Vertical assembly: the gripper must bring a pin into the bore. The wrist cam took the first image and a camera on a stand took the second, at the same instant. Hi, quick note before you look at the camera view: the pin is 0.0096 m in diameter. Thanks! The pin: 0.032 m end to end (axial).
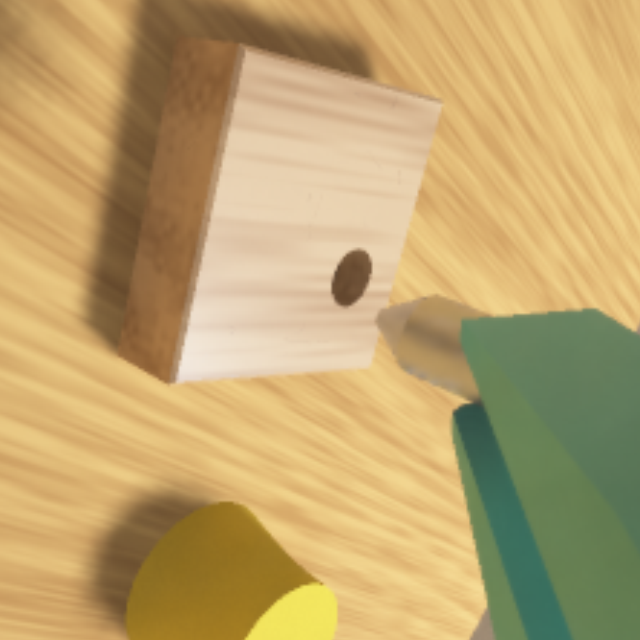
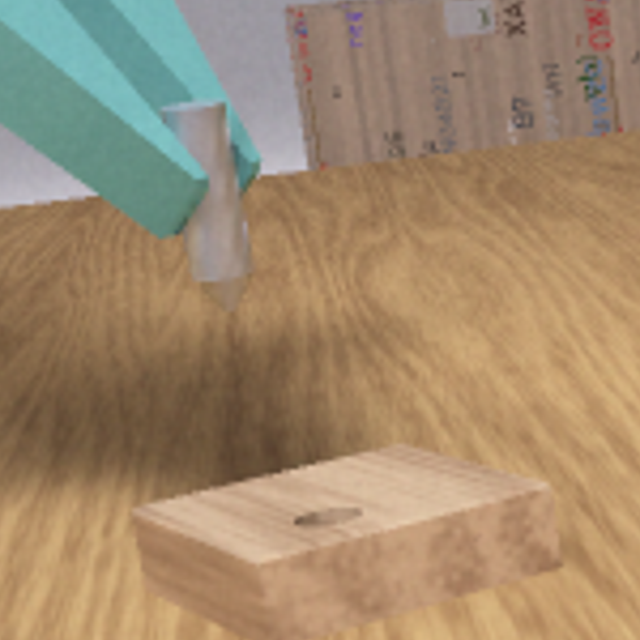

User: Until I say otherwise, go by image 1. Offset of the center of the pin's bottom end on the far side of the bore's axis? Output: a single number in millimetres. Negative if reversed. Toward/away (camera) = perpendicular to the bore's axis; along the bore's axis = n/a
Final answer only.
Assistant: -30
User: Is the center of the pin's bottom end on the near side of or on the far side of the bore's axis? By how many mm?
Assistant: 30 mm to the near side
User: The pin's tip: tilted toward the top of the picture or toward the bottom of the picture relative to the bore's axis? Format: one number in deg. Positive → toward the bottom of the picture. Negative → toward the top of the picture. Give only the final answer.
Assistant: -2
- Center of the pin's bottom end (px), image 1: (381, 316)
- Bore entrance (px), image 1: (352, 278)
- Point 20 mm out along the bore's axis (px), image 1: (456, 314)
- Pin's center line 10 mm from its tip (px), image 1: (455, 347)
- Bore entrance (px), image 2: (328, 516)
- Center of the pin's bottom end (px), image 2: (230, 310)
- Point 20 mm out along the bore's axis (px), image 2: (306, 383)
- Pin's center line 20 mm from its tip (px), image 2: (206, 182)
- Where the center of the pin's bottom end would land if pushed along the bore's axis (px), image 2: (259, 483)
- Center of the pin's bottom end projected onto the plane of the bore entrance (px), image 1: (223, 256)
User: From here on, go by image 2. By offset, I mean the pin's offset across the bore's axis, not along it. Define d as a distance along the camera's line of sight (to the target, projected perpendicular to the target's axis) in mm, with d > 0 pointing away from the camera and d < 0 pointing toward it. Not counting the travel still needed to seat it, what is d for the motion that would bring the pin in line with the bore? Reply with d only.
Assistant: -29
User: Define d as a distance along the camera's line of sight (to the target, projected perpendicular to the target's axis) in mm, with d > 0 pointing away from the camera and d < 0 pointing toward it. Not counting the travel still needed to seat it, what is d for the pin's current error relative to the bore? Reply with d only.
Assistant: 29
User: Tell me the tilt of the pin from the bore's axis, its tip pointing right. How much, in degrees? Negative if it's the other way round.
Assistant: +1
